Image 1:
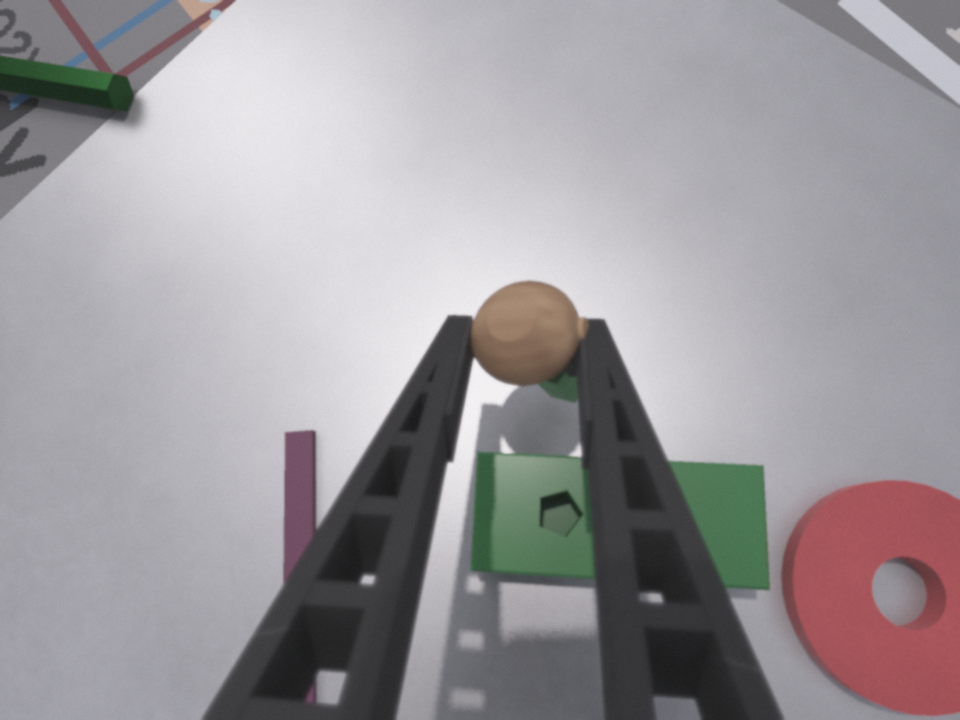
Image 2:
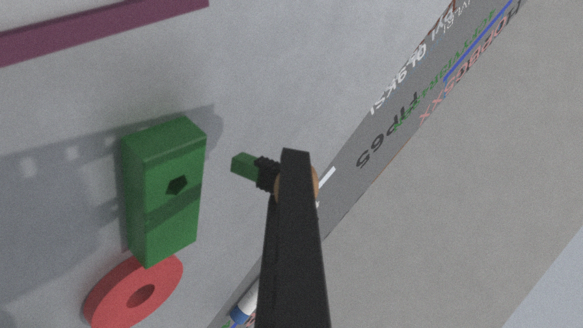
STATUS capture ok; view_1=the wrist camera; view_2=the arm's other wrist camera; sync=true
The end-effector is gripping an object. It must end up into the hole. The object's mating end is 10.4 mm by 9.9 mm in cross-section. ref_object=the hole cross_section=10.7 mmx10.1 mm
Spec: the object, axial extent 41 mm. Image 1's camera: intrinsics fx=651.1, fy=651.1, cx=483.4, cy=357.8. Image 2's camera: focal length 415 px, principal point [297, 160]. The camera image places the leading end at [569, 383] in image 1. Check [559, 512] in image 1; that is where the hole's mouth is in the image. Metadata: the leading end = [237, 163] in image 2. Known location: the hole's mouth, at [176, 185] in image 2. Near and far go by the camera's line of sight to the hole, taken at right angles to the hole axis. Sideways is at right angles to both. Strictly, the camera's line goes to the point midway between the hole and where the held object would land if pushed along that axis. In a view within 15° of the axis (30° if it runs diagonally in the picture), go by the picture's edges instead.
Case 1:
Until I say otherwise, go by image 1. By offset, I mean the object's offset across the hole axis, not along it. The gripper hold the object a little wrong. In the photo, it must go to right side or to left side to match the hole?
Left side
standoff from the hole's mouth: 2 mm
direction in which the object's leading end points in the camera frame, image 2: [-0.80, -0.29, 0.53]
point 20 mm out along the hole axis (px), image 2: [207, 217]
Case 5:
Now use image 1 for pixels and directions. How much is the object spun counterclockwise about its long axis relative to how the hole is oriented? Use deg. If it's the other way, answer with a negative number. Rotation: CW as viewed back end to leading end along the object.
1
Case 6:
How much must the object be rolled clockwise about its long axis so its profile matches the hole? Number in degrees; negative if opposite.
1
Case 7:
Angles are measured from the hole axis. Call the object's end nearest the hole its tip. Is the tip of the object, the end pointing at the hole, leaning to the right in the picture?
Yes
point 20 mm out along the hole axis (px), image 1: [561, 510]
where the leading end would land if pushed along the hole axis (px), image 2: [235, 160]
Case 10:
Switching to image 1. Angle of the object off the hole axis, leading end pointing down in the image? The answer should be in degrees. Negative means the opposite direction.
6
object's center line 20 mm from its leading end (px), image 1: [544, 355]
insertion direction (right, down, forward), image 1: [0.09, 0.25, 0.96]
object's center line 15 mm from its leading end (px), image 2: [263, 173]
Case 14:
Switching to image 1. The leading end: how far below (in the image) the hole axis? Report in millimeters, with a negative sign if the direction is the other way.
-30
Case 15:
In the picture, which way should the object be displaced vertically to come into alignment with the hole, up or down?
Down
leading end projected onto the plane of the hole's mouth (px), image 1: [568, 385]
